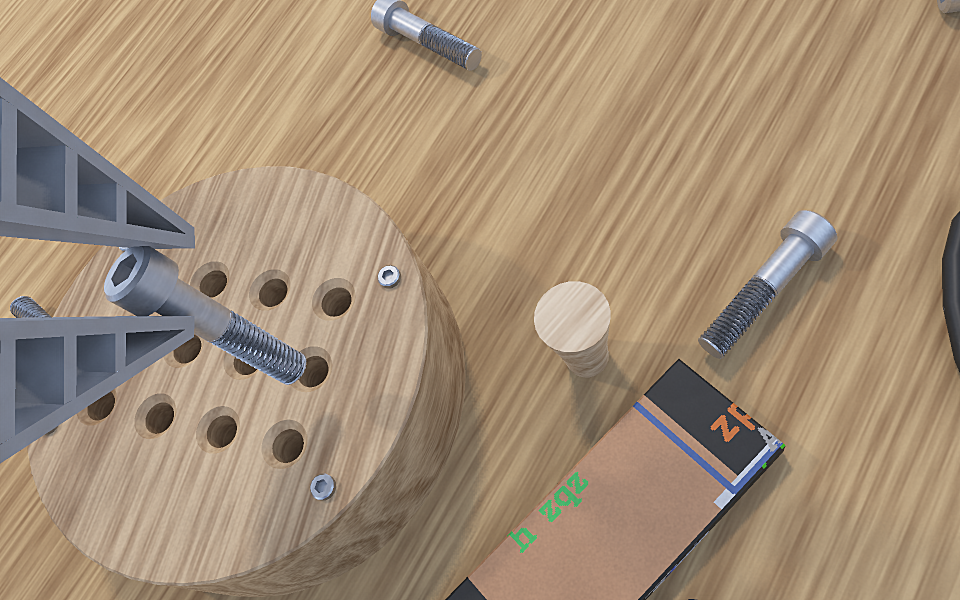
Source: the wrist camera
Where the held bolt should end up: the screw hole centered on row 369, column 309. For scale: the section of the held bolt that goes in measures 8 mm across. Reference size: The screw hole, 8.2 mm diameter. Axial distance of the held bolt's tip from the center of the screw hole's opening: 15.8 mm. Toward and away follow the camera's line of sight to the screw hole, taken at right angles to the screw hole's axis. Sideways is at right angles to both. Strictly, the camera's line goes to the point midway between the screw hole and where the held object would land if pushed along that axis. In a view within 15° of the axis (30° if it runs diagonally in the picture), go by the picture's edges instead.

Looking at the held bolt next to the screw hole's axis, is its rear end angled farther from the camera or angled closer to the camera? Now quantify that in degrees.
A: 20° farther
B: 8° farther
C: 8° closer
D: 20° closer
A

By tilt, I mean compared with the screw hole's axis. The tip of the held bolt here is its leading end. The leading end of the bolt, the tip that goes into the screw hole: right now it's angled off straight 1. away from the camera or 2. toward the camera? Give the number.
2

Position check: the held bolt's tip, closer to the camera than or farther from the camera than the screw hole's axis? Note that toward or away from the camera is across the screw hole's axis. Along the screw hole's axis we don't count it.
Closer

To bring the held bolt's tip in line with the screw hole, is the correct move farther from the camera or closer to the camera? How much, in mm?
7.0 mm farther
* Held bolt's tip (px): (294, 369)
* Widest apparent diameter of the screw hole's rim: 34 px
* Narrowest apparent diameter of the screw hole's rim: 28 px
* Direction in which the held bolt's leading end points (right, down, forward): [0.54, 0.47, 0.69]
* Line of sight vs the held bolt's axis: 54°
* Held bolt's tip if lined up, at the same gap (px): (279, 346)
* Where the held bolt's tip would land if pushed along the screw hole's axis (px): (323, 390)
